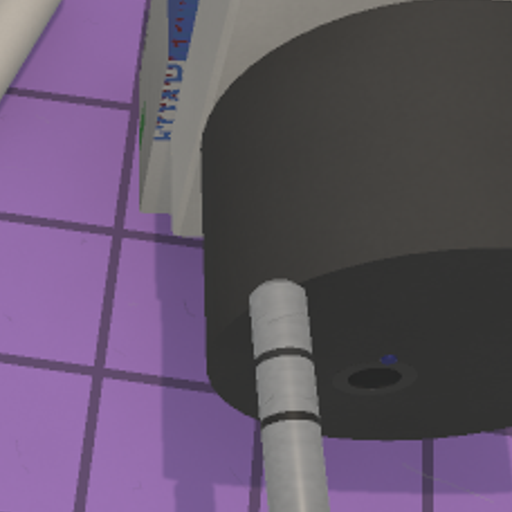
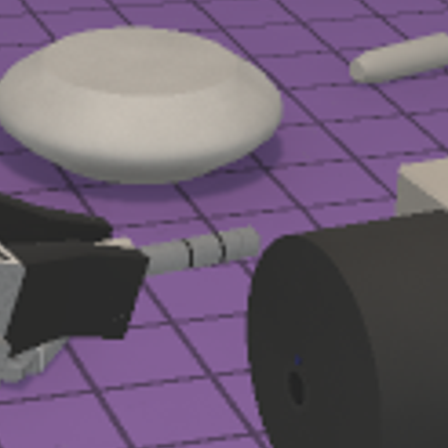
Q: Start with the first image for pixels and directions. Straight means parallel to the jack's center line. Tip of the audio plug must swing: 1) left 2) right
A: 2
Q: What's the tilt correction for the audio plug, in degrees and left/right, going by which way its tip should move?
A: 2.1° right
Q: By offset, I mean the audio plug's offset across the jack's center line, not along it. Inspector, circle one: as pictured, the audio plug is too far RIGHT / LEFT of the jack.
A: Left
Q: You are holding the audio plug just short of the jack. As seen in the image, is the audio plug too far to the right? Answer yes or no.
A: No
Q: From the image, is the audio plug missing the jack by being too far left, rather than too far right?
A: Yes
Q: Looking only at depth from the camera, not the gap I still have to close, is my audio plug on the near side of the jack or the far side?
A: It's on the near side.
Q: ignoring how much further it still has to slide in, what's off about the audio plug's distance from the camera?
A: it's too close
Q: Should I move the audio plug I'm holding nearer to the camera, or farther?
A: I should move it farther.
